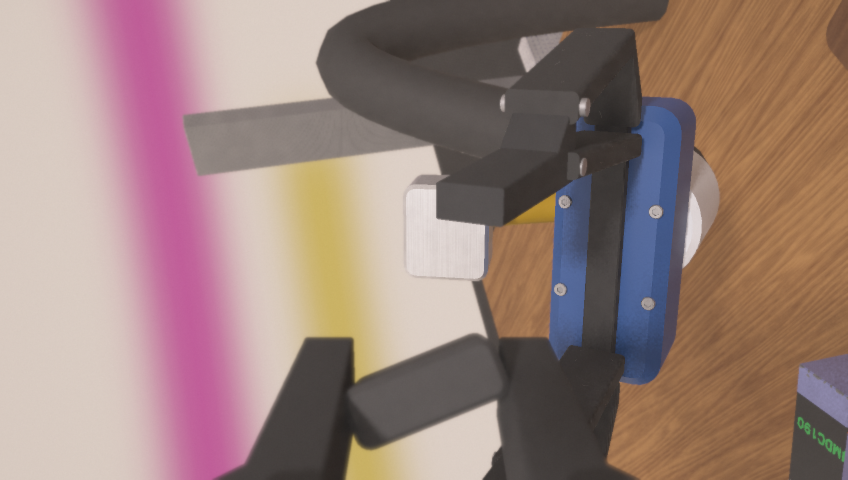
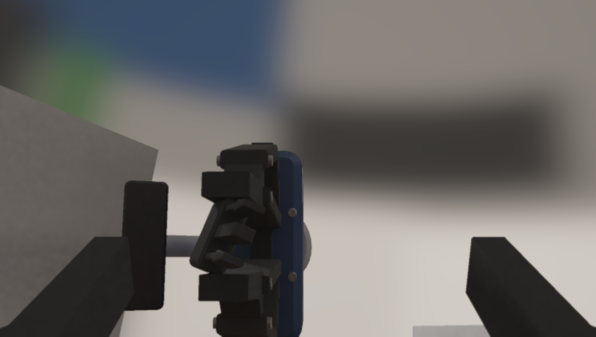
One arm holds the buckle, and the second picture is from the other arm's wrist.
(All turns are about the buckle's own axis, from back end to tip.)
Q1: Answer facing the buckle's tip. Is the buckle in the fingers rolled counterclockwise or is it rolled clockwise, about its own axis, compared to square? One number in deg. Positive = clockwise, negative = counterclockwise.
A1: 22
